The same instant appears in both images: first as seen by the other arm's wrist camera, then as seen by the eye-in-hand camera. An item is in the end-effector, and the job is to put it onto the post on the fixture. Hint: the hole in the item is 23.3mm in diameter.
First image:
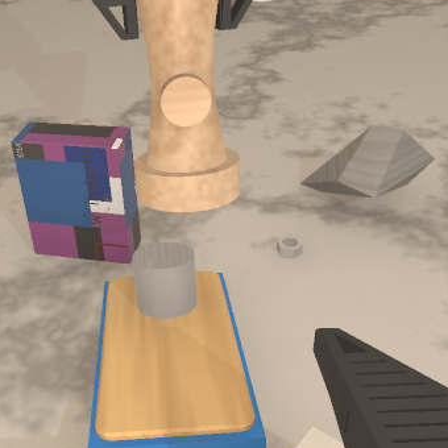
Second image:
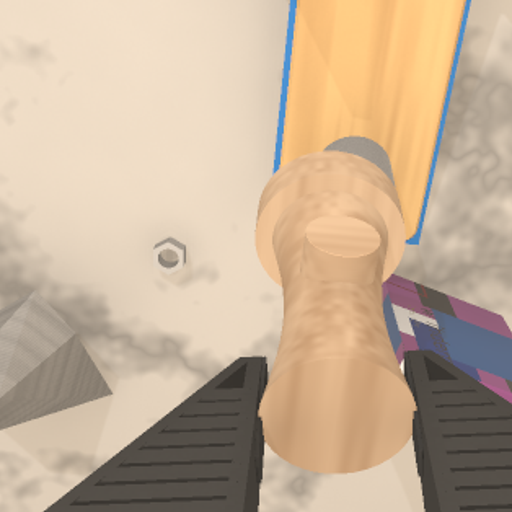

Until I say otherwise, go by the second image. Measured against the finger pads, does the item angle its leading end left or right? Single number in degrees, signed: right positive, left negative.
0
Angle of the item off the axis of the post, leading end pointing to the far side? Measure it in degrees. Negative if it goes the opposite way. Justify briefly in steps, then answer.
Leading end at (329, 214)
50 mm back along its center line: (335, 352)
If it were straight, that would be at (335, 352)
The difference has a component of 0.0 px to the far side
At about 4.18 px/mm, that's 0.0 / 4.18 = 0.0 mm
Its tail end leans asin(0.0 / 50) = 0° that way
Final answer: 0
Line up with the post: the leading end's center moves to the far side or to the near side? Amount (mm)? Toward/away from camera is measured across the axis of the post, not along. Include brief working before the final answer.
The second image: leading end at (329, 214), post at (356, 203)
The first image: leading end at (188, 193), post at (163, 254)
Let g be the gap along the axis, d the offset away from the second image's camera, and s the offset to the right in the second image
s ≈ -7.3 mm
In the second image it looks 2.0 mm out along the axis: 0.5 g + 0.87 d + 0.03 s = 2.0
In the first image it looks 19.7 mm out along the axis: 0.9 g + 0.43 d - 0.09 s = 19.7
Solving: g = 27.5 mm, d = -13.2 mm
Final answer: 13.2 mm to the far side
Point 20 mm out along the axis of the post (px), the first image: (159, 204)
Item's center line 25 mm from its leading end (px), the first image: (184, 120)
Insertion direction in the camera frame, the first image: [0.08, 0.92, 0.37]
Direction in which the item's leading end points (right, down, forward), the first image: [0.08, 0.92, 0.37]
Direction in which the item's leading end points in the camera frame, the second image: [-0.02, -0.50, 0.87]
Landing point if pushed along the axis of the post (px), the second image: (327, 162)
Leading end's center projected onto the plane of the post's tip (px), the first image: (192, 267)
